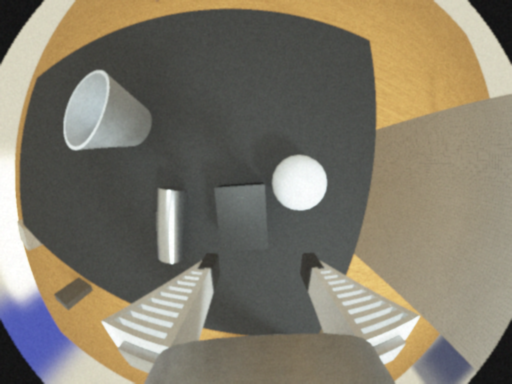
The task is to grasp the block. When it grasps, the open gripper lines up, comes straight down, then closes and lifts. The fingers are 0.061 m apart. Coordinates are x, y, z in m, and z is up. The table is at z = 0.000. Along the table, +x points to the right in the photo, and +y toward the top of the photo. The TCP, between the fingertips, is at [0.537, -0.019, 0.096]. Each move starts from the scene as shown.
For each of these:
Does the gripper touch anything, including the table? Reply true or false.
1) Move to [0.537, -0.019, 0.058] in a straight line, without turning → false
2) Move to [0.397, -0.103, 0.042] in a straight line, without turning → false
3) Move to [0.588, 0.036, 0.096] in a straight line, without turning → false
